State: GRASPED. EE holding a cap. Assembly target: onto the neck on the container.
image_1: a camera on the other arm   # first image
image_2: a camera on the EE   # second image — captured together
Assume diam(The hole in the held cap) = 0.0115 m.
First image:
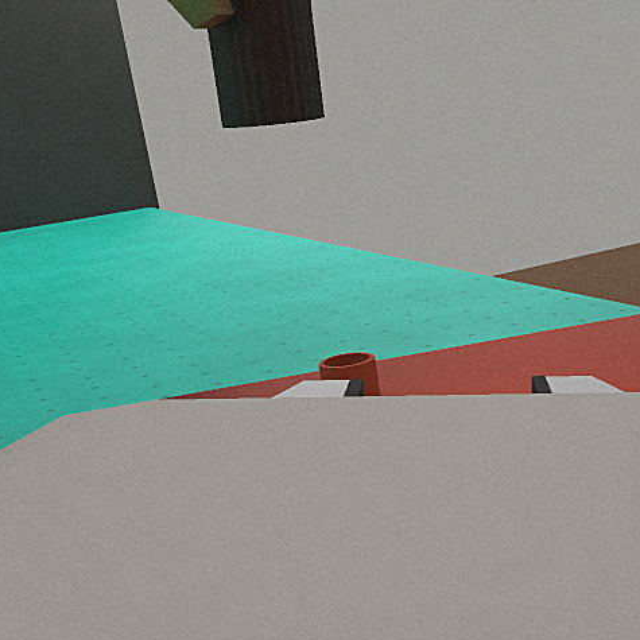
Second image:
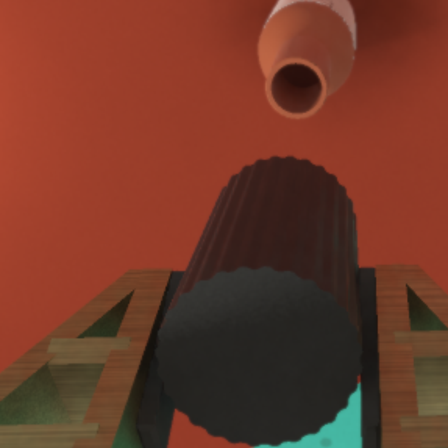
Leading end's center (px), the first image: (273, 121)
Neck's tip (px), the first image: (346, 359)
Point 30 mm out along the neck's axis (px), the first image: (319, 189)
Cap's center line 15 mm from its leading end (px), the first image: (260, 25)
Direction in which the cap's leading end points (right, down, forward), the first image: [0.09, 0.93, 0.34]
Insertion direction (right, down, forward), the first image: [0.13, 0.94, 0.31]
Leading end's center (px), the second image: (285, 224)
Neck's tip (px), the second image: (296, 88)
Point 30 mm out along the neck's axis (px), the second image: (281, 145)
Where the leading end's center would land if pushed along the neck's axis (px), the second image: (305, 124)
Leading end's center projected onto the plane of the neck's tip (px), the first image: (314, 362)
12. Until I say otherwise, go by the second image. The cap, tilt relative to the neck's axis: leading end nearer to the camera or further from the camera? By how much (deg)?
Further, 3°
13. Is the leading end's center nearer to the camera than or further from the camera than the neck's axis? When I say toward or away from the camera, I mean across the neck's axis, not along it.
Further
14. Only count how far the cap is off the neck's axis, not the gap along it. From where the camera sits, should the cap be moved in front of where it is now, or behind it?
in front
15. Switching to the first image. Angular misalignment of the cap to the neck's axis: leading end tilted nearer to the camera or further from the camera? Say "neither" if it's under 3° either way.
neither
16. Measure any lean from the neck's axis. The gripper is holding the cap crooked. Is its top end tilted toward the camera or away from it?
toward
